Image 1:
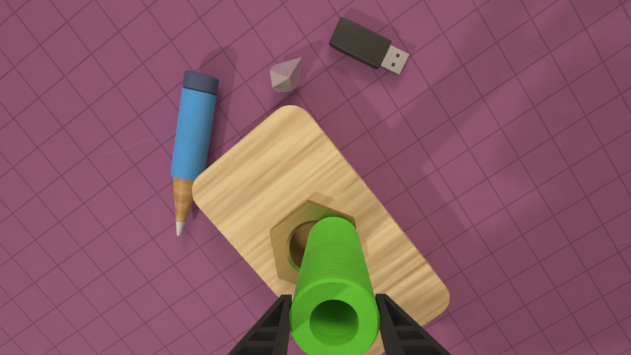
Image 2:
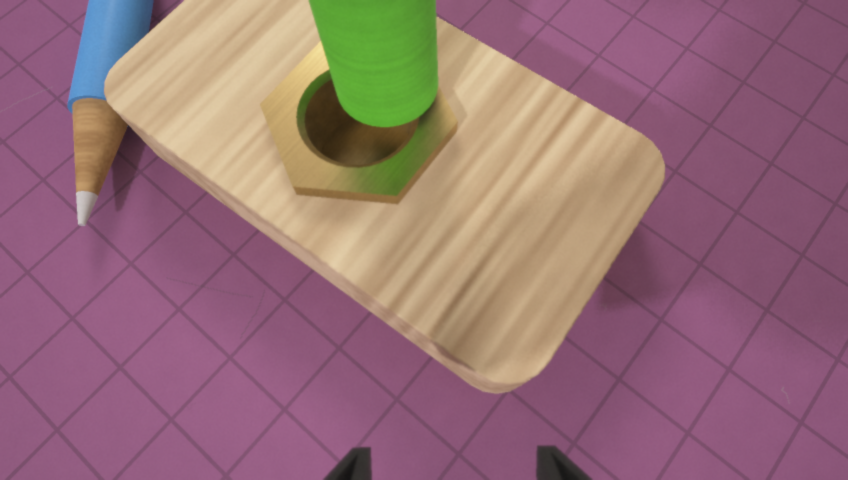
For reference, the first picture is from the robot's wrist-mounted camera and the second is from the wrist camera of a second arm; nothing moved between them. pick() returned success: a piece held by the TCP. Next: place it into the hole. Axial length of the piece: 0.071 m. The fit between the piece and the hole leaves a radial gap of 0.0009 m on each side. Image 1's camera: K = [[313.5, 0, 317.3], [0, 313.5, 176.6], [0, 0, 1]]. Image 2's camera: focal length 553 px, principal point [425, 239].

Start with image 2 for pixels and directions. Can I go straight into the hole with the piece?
Not yet. Swing the piece's back end 2° to the near side, pivoting on its tip. Move the piece 0.89 cm left and 0.59 cm to the near side. Then guide it straight in.
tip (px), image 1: [333, 242]
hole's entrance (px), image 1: [315, 249]
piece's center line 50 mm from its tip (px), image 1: [333, 288]
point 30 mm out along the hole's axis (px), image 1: [313, 277]
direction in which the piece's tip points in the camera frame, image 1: [0.05, -0.13, 0.99]
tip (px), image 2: [387, 83]
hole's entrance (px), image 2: [357, 112]
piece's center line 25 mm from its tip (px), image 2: [375, 10]
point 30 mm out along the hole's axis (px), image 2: [339, 32]
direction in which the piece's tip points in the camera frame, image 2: [0.04, 0.38, 0.92]
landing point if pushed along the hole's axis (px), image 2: [387, 88]
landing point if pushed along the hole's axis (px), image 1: [333, 240]
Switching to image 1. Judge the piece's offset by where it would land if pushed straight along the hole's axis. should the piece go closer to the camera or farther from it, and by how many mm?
farther from the camera, 5.3 mm
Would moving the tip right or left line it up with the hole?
left
